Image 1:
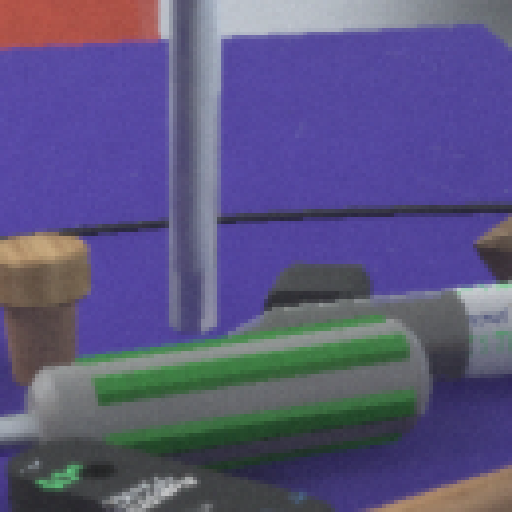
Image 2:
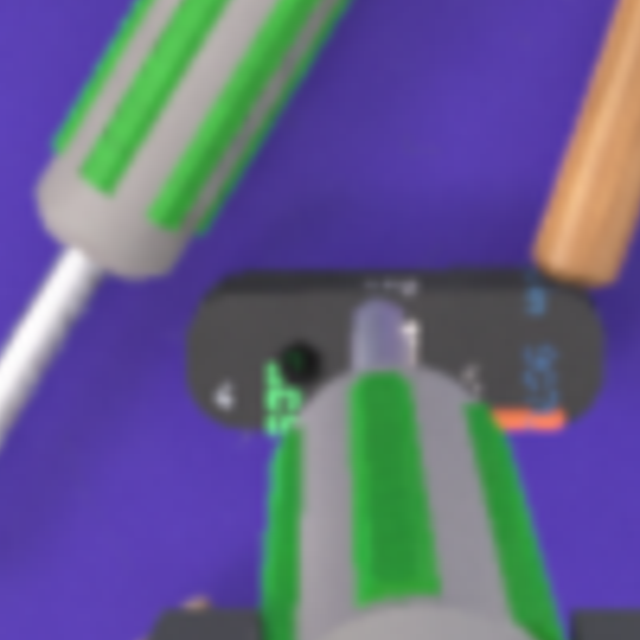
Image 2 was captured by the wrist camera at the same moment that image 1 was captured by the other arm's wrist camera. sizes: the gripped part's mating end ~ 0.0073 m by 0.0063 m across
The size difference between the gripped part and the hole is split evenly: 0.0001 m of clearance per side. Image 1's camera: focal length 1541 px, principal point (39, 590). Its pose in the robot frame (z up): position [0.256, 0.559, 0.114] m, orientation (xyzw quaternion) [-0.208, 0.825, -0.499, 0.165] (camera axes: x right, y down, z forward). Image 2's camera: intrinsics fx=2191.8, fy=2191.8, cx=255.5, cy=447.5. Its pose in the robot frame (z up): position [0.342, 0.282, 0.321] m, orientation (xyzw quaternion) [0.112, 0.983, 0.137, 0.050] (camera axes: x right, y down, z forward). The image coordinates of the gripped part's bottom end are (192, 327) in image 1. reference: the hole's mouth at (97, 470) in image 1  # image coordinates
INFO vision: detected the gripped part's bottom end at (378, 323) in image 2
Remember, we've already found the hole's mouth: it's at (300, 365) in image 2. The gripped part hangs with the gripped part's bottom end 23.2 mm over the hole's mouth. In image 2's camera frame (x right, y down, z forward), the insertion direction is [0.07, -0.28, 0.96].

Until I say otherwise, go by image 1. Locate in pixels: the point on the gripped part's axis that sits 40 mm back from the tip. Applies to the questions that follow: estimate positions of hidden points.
(195, 65)
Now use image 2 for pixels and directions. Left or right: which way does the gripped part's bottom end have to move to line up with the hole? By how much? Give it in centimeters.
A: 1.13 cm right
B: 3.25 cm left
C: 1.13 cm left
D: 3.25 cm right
C
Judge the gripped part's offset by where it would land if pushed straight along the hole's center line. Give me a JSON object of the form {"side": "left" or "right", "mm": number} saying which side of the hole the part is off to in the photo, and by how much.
{"side": "right", "mm": 11.3}
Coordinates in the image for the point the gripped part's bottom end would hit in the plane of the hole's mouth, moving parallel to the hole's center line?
(381, 286)
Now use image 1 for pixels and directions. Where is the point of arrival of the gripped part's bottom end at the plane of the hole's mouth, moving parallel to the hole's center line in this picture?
(195, 463)
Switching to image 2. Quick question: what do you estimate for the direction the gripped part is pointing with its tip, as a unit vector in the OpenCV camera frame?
[0.03, -0.28, 0.96]
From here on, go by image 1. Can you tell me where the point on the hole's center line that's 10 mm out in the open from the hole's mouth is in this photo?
(94, 413)
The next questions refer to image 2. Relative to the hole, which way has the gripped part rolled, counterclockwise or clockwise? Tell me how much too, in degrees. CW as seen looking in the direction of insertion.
Can't tell exactly from this view: probably between 21 degrees clockwise and 7 degrees counterclockwise. I'd look again from closer, or from another side.
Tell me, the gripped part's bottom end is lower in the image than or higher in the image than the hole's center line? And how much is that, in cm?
higher, 1.17 cm
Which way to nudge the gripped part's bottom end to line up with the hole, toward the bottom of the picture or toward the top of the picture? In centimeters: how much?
down, 1.17 cm
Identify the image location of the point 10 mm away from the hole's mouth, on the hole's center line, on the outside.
(297, 382)
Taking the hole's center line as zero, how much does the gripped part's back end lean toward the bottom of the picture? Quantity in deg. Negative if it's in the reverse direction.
0
